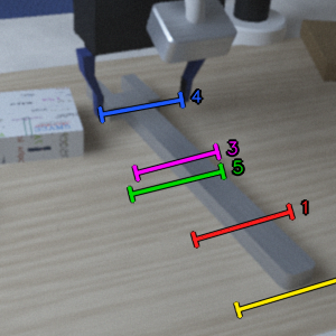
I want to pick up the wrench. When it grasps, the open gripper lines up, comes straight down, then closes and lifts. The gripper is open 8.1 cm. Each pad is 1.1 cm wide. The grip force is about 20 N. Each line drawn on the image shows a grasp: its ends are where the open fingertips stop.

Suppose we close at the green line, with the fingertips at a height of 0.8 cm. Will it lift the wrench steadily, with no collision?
No.
